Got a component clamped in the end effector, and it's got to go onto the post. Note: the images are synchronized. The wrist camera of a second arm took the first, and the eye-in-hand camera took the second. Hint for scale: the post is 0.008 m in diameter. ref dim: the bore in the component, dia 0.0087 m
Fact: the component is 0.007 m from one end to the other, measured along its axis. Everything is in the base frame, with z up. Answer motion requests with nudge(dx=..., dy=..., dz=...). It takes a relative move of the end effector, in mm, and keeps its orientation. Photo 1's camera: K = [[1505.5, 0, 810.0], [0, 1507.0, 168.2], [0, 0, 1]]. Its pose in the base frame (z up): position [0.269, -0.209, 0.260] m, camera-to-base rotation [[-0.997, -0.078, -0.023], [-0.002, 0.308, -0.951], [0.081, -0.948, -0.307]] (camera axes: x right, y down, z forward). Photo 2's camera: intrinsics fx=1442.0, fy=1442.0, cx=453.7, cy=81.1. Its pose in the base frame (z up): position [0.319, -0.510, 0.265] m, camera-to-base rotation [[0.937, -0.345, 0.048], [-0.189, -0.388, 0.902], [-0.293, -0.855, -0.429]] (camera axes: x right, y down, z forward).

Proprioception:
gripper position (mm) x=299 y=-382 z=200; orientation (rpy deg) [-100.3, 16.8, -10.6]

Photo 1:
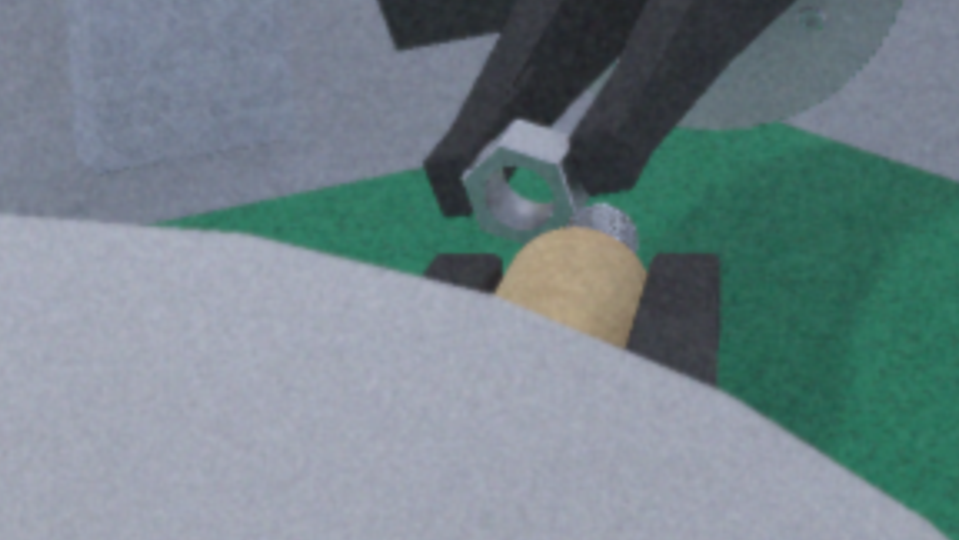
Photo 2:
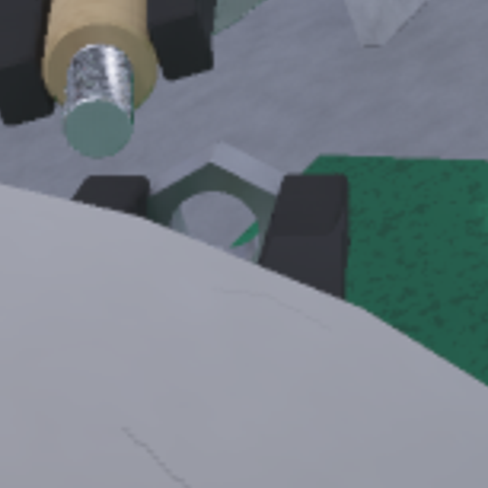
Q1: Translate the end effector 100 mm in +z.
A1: nudge(dx=0, dy=0, dz=100)
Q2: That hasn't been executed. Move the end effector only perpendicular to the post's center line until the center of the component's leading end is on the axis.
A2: nudge(dx=-13, dy=0, dz=3)
